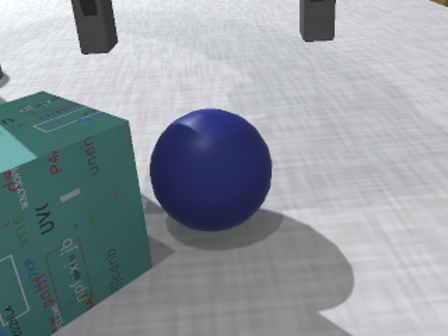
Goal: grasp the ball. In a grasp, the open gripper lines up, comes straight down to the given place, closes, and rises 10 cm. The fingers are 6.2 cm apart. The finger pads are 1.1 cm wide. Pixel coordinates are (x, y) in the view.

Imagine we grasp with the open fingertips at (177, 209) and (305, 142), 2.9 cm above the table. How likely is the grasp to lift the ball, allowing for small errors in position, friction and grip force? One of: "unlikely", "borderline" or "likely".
unlikely
